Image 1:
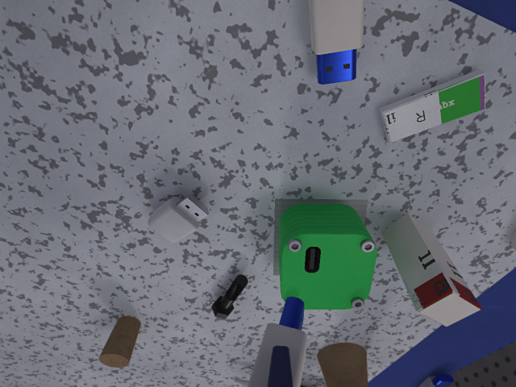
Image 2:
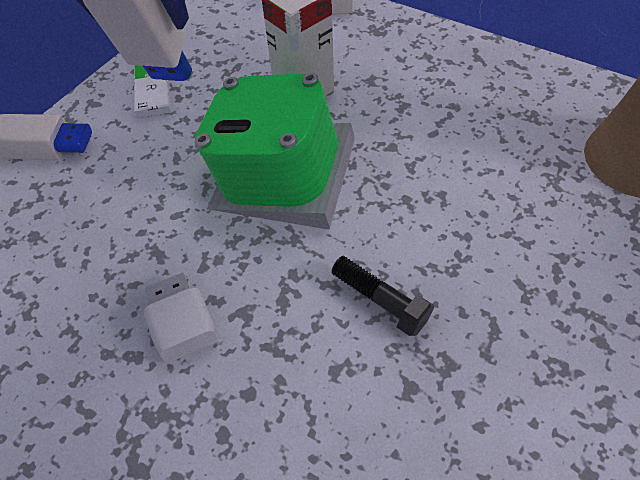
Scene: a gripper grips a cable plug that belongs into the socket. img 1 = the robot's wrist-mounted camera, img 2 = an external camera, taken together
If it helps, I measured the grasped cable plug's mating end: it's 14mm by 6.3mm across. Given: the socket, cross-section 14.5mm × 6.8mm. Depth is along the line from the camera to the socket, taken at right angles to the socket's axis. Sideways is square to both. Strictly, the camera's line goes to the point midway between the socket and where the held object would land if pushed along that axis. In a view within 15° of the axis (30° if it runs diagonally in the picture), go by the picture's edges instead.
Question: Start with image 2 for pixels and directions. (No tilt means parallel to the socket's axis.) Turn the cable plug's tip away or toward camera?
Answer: toward

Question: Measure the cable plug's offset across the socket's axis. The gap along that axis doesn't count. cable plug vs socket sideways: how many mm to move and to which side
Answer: 10 mm, right

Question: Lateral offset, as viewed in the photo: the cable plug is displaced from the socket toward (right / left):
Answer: Left

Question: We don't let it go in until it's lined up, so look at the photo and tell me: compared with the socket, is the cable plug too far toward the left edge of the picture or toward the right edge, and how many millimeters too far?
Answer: Toward the left edge, 10 mm

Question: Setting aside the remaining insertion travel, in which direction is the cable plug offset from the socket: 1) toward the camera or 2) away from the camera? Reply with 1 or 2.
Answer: 1

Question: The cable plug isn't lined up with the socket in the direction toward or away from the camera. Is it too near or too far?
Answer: Too near
